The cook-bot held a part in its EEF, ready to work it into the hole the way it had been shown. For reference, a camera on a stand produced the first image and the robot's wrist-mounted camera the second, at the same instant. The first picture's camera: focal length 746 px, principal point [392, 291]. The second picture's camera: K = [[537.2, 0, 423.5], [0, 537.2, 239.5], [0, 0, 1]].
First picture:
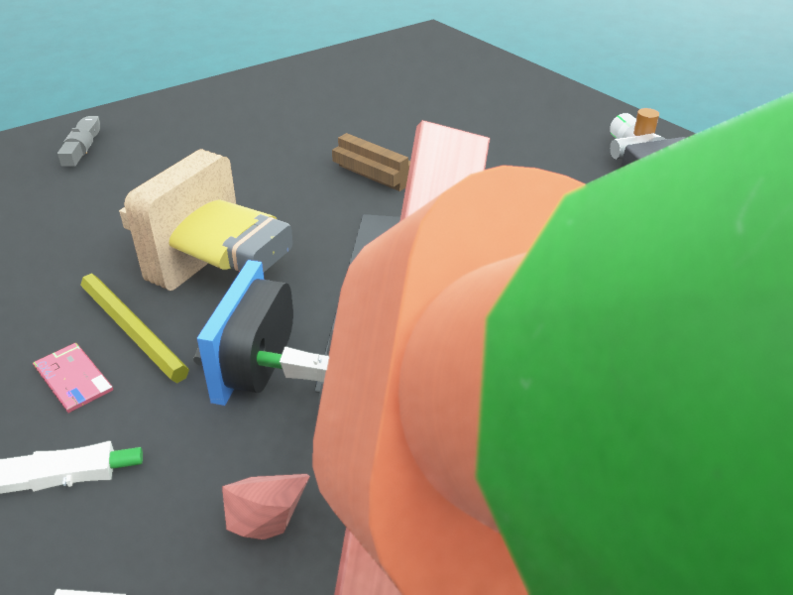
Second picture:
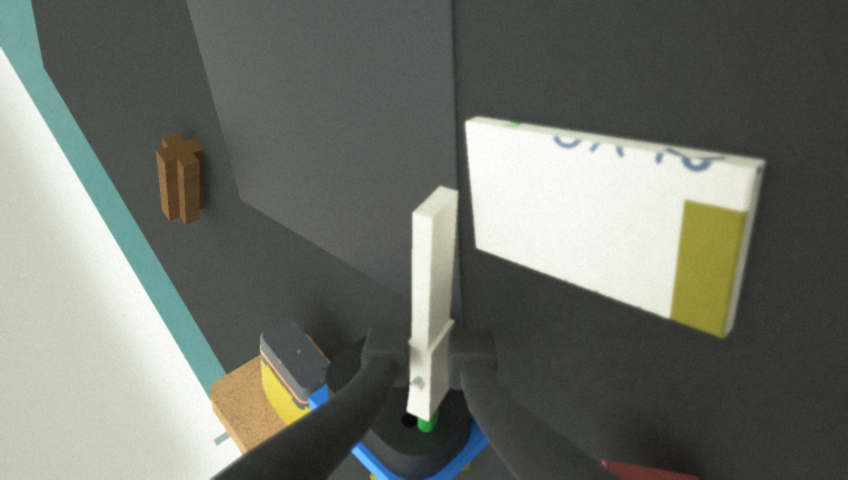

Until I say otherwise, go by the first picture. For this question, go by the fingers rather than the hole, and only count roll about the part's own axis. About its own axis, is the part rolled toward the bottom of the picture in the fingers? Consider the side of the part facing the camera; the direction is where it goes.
No
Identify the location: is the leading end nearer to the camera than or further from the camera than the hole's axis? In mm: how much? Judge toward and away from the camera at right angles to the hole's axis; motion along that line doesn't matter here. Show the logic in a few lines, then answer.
The first picture: leading end at [259, 357], hole at [262, 346]
The second picture: leading end at [427, 422], hole at [412, 417]
Let g be the gap along the axis, d the offset away from the first picture's camera, and s the offset downward in the first picture
s ≈ 4.5 mm
In the first picture it looks -0.4 mm out along the axis: 0.94 g + 0.33 d = -0.4
In the second picture it looks -1.4 mm out along the axis: 0.58 g + 0.82 d - 0.02 s = -1.4
Solving: g = 0.2 mm, d = -1.7 mm
Final answer: 1.7 mm nearer
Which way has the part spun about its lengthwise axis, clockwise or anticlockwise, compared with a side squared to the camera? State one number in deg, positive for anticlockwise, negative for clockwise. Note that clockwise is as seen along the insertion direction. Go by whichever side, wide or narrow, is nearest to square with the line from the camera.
-27
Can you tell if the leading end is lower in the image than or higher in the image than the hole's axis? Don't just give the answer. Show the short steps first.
Leading end at [259, 357], hole at [262, 346]
Gap along the axis ≈ 0.2 mm
Pushed straight in, it lands at [259, 357]
Its miss has a component of 11.5 px toward the bottom of the picture
Scale that way ≈ 2.56 px/mm
Offset = 11.5 / 2.56 = 4.5 mm
Final answer: Lower
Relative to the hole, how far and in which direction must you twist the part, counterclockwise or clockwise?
Twist it 17° clockwise.
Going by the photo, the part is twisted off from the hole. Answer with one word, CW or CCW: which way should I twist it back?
CW
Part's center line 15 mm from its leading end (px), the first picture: [295, 364]
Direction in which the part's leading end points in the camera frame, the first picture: [-0.97, -0.15, 0.17]
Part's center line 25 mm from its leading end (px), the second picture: [430, 365]
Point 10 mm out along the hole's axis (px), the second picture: [412, 396]
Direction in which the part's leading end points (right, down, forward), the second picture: [-0.02, 0.80, 0.60]
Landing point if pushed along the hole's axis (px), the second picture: [427, 422]
